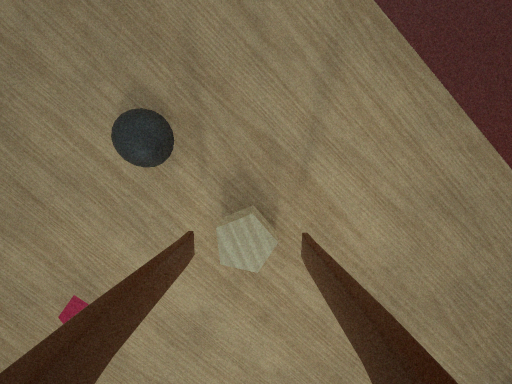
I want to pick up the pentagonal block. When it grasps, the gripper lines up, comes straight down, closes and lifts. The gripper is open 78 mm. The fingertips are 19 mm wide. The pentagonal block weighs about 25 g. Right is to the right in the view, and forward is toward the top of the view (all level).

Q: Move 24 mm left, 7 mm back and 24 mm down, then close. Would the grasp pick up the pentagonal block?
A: No

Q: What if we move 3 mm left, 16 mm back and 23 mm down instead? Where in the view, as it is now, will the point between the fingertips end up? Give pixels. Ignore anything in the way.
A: (246, 249)

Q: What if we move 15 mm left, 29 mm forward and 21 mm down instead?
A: (230, 198)
